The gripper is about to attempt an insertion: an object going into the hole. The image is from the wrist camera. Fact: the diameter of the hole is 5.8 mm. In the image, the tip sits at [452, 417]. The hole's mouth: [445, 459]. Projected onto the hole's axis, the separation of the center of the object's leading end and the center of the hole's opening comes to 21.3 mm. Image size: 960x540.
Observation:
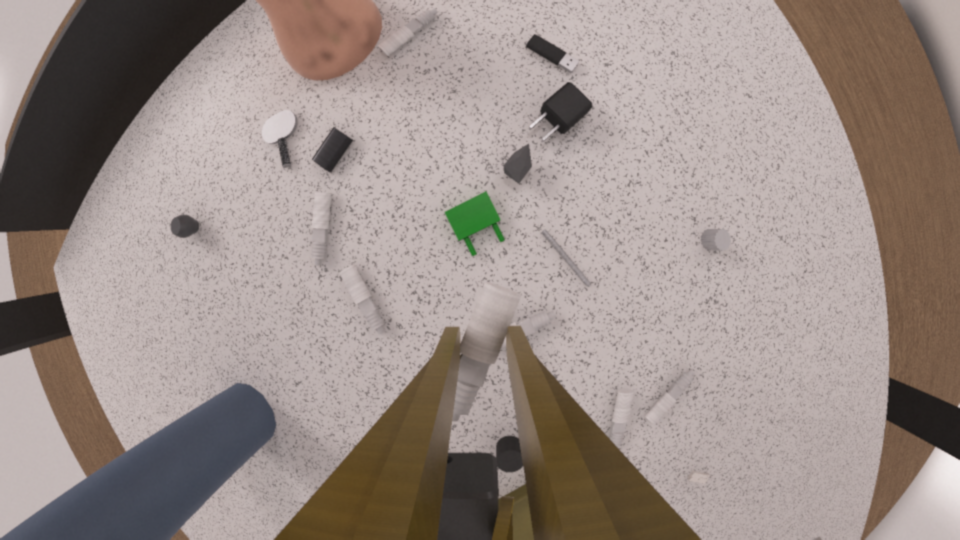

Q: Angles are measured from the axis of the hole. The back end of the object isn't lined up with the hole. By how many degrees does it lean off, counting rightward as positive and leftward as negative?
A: +21°

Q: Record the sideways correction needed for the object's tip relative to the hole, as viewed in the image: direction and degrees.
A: Right, 21°

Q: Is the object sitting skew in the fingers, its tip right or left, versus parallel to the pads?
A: left

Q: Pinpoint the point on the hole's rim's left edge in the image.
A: [439, 459]

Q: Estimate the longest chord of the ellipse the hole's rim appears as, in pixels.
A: 14

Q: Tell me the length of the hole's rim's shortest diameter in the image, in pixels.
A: 8

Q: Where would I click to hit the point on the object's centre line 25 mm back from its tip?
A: [473, 364]

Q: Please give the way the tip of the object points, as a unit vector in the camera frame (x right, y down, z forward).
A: [-0.35, 0.93, 0.11]

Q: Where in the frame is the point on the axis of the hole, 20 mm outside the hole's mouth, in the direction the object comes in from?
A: [443, 421]

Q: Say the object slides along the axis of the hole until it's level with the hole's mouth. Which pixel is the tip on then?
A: [454, 458]

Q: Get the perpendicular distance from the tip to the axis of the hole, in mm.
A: 3.7
